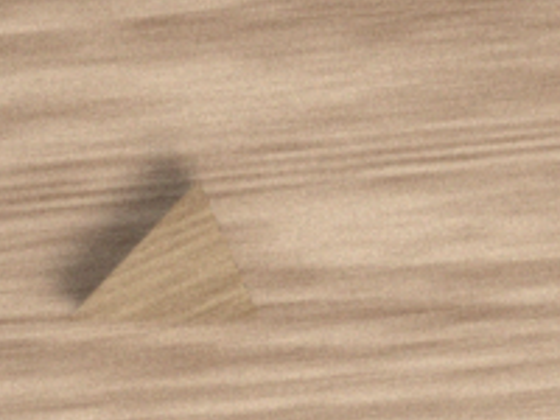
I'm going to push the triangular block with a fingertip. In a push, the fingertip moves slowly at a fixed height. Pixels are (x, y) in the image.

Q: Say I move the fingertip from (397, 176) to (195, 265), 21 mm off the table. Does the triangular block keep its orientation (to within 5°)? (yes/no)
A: yes
